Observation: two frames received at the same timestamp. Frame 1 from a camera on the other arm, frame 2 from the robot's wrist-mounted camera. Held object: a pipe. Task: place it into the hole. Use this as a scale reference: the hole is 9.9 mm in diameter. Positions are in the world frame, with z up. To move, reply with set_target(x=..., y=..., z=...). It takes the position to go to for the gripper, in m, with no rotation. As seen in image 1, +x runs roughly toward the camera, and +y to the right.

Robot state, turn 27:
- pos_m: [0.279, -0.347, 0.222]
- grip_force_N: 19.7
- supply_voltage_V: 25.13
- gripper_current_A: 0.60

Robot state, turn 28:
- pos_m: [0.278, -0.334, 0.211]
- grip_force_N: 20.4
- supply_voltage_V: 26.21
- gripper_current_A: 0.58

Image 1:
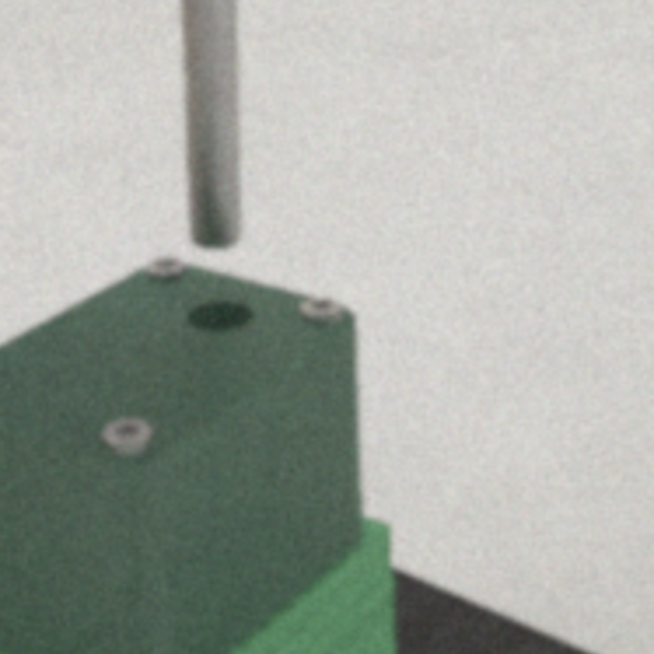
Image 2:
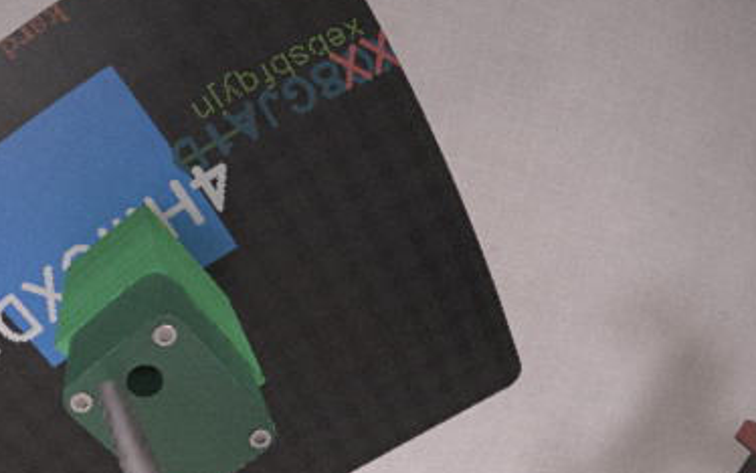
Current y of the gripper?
-0.334

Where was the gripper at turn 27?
[0.279, -0.347, 0.222]
